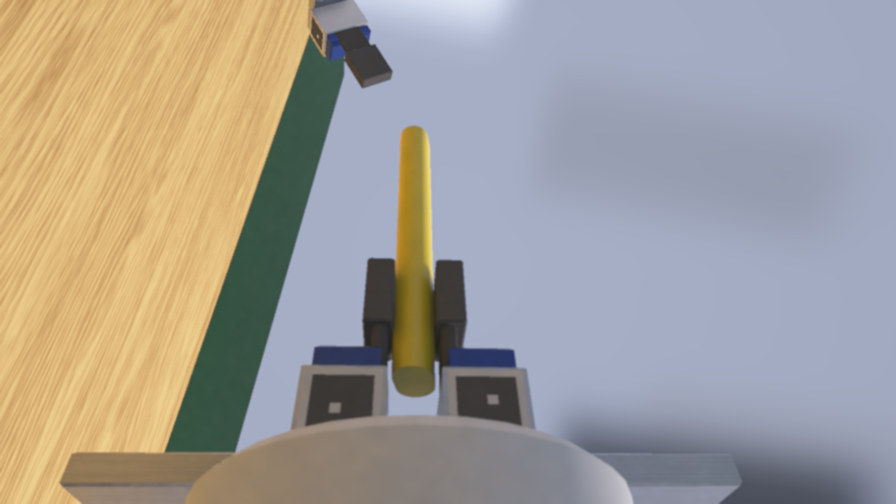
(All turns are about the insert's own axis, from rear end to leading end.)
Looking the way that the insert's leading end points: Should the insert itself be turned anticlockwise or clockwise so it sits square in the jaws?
clockwise
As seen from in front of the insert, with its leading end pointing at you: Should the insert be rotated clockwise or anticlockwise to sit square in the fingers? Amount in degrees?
12.3° anticlockwise
